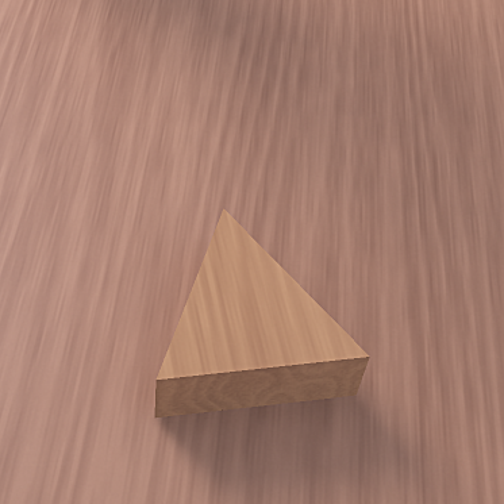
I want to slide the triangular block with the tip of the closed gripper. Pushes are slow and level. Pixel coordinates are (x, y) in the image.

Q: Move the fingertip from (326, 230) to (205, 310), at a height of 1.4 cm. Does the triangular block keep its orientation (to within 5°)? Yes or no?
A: No
